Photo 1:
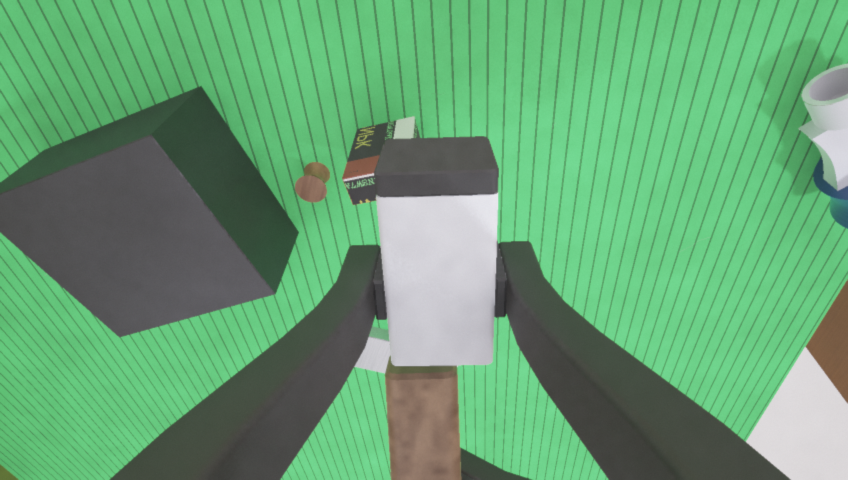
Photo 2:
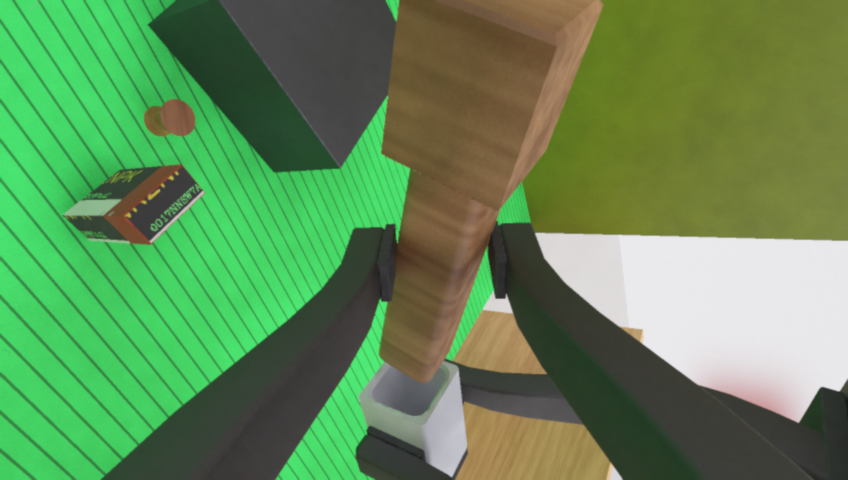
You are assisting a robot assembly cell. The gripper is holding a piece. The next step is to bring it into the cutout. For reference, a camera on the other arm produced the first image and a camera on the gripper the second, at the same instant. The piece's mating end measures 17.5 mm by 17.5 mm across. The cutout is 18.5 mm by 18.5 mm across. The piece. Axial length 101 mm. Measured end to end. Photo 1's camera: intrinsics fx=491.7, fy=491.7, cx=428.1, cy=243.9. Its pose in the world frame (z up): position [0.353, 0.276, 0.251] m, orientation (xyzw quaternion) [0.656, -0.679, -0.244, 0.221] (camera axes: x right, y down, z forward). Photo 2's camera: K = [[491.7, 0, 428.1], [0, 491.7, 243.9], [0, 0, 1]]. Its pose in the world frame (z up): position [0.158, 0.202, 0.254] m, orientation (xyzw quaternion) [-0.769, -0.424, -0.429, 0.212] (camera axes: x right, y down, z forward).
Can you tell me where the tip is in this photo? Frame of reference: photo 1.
(421, 360)
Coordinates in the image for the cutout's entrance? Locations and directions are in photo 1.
(441, 333)
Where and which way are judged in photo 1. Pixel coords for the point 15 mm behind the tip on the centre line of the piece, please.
(424, 416)
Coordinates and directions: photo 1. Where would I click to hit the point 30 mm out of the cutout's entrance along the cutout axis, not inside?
(444, 421)
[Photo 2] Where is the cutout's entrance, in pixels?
(409, 382)
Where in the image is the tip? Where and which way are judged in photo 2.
(414, 351)
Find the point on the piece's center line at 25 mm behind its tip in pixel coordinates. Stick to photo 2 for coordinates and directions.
(428, 298)
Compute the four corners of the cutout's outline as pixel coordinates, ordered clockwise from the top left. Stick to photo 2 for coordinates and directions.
(399, 351), (450, 369), (420, 417), (366, 395)
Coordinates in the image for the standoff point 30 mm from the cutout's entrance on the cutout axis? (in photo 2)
(393, 308)
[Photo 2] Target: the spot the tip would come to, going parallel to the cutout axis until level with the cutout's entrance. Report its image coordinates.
(418, 369)
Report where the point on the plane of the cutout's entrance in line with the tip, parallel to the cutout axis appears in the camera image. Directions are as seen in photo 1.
(420, 334)
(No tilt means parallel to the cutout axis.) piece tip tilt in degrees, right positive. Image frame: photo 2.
-14
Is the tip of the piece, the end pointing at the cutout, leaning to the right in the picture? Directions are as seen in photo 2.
No
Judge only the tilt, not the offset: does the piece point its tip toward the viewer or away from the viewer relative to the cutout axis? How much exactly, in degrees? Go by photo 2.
Away, 13 degrees
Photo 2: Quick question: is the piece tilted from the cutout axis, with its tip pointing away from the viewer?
Yes
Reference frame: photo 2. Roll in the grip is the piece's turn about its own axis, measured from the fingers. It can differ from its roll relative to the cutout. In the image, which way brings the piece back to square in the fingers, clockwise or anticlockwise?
anticlockwise
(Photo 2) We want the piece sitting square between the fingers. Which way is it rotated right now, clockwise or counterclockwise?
Right now it's rotated clockwise, by 29°.
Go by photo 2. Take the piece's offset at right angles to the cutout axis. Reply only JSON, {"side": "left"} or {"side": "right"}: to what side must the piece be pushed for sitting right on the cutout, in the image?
{"side": "left"}
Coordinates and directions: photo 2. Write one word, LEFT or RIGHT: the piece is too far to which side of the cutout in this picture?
RIGHT
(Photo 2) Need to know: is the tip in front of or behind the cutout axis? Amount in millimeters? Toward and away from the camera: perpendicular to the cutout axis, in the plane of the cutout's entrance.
Behind, 4.0 mm
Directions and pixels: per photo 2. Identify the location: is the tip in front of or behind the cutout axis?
Behind
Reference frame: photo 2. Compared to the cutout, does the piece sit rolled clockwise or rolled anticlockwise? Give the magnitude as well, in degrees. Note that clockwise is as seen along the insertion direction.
Clockwise, 1 degree
